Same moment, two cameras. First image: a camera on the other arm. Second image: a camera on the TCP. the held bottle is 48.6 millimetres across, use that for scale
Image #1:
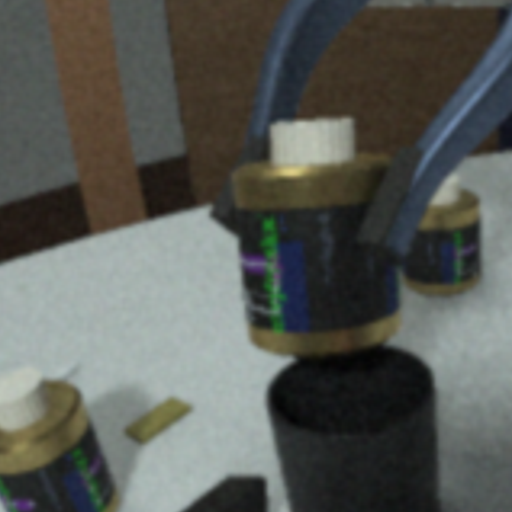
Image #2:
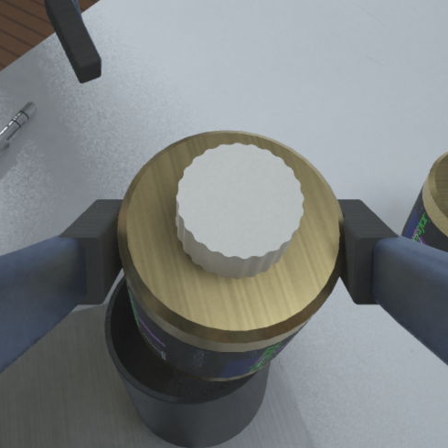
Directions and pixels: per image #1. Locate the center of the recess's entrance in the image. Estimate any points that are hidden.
[349, 385]

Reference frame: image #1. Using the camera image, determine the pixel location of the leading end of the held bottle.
[325, 333]

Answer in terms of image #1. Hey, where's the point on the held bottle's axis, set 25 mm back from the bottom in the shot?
[319, 257]

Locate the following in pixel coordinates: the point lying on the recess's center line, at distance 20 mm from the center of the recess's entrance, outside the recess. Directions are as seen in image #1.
[342, 331]

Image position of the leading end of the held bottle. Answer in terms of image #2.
[216, 296]

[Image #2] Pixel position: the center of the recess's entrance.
[190, 315]

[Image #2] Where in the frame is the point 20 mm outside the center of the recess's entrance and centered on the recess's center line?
[187, 286]

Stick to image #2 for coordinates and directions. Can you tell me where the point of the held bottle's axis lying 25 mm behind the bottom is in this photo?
[222, 269]

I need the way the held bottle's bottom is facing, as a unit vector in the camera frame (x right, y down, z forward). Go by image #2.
[-0.09, 0.46, 0.88]

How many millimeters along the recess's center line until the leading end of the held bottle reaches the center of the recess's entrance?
16.3 mm

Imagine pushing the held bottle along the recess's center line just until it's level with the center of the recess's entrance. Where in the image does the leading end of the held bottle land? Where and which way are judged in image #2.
[216, 319]

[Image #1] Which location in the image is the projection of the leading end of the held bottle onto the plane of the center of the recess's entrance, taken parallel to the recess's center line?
[331, 376]

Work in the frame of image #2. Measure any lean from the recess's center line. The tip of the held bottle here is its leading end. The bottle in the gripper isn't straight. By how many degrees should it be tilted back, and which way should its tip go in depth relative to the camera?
11°, tip toward the camera

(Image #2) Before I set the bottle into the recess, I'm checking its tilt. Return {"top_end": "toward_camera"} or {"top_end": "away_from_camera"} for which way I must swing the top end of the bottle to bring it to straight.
{"top_end": "away_from_camera"}

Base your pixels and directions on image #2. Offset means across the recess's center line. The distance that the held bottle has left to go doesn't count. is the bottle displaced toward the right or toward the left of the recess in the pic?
toward the right

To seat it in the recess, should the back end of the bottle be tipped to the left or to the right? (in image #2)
left

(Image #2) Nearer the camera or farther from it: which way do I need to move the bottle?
Farther from it.

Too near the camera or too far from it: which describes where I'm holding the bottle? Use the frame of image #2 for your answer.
Too near the camera.

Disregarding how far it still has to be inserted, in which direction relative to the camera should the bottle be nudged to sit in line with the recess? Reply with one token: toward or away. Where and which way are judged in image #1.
toward

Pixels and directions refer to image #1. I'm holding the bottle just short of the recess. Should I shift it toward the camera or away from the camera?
I should shift it toward the camera.

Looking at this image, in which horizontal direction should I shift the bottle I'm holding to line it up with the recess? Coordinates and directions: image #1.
To the right.
